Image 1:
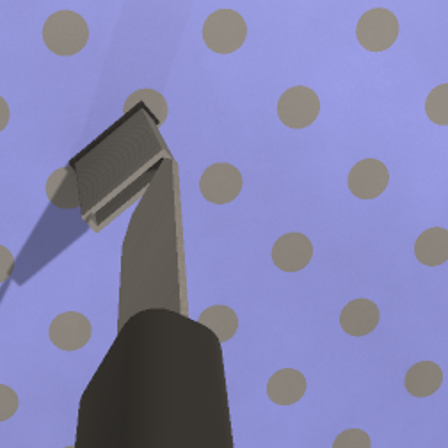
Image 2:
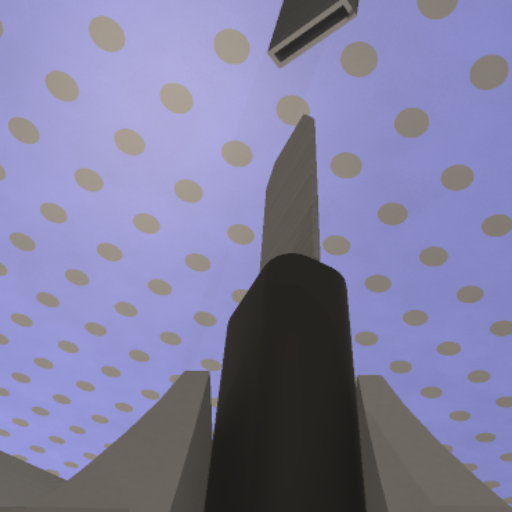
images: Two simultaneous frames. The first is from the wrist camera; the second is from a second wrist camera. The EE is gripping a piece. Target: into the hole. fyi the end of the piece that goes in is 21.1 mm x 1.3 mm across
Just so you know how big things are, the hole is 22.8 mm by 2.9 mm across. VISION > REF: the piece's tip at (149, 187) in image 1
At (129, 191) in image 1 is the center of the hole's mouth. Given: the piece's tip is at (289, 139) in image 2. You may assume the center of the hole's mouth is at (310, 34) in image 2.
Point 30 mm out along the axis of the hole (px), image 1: (143, 235)
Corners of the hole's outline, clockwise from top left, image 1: (89, 217), (162, 156), (170, 165), (97, 226)
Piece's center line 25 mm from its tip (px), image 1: (149, 248)
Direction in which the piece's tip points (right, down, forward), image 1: [0.00, -0.37, 0.93]
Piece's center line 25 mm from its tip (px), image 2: (288, 193)
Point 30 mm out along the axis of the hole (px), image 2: (296, 97)
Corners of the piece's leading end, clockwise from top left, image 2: (303, 113), (305, 115), (277, 163), (274, 162)
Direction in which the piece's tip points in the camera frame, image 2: [0.00, -0.68, 0.73]
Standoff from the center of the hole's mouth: 31.2 mm
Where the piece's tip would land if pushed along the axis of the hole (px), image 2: (304, 73)
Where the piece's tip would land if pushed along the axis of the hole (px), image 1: (134, 147)
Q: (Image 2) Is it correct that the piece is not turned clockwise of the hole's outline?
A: Yes
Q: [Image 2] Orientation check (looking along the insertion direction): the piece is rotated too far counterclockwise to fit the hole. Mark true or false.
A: True
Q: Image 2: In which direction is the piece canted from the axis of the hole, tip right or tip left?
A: Left
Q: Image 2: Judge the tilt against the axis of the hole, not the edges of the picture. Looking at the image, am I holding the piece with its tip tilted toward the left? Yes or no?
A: Yes
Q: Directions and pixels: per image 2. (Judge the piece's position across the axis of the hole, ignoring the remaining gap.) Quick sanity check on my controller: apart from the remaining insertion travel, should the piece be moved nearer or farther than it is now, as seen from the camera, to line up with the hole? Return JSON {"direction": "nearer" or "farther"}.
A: {"direction": "nearer"}
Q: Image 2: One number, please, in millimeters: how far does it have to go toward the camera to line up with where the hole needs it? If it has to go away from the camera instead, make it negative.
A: +10.8 mm
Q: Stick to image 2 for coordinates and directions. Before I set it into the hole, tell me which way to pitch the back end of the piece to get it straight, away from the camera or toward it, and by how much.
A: Away from the camera by 9°
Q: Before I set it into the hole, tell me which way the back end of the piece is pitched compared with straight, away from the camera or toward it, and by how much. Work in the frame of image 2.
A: Toward the camera by 9°
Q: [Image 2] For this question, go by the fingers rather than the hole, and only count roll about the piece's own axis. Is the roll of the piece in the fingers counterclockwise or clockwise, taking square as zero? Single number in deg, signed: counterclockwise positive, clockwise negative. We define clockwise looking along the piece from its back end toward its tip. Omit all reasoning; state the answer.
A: -28
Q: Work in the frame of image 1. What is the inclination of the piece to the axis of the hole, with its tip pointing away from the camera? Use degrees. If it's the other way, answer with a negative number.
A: -6
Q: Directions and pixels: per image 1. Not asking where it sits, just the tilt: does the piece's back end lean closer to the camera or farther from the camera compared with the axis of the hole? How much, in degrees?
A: 6° farther
